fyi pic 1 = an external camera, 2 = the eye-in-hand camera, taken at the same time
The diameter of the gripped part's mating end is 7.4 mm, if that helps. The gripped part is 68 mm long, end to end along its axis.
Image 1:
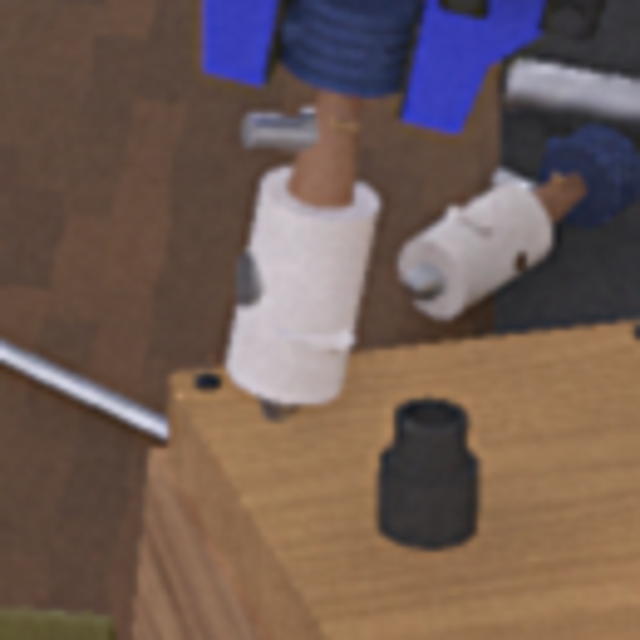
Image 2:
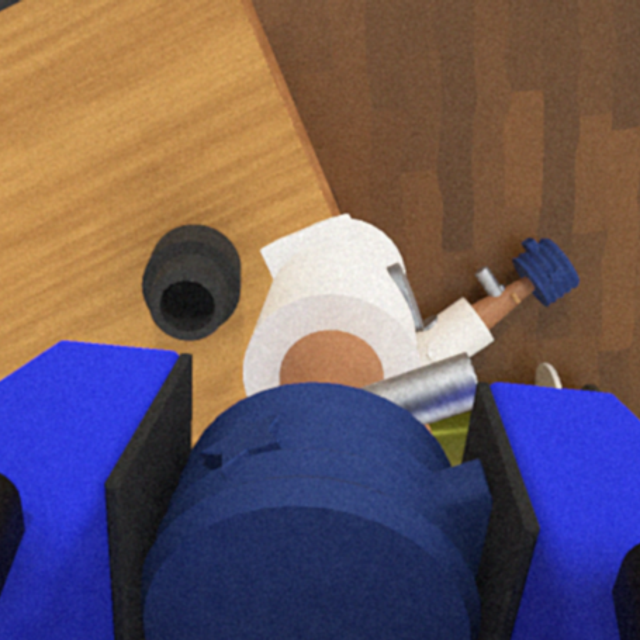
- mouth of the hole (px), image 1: [431, 413]
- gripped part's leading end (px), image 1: [275, 416]
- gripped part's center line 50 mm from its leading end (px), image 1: [337, 107]
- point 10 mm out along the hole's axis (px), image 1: [434, 351]
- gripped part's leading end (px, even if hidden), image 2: [342, 266]
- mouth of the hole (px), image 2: [187, 306]
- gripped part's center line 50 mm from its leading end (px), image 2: [323, 456]
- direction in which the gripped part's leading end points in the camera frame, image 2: [0.06, -0.41, 0.91]
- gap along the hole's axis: 0.4 mm
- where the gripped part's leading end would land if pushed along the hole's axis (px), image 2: [342, 265]
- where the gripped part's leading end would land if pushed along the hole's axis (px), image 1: [275, 419]
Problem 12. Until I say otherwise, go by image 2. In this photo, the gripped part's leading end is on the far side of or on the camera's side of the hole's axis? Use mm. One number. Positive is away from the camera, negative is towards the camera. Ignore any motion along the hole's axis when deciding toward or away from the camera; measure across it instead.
-5.2
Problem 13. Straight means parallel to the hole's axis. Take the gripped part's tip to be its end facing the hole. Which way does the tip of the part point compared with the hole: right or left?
Right
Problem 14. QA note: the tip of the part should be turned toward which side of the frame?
Left
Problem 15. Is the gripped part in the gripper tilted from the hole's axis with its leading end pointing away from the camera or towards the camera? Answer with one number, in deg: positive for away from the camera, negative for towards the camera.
1
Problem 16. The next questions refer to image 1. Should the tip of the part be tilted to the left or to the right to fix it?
The tip should be tilted to the right.
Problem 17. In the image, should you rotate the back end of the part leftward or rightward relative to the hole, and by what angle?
Leftward, 9°
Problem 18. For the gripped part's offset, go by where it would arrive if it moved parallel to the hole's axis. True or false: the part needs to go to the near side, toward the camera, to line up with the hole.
False
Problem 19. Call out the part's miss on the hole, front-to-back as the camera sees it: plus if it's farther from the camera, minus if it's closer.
-4.2 mm
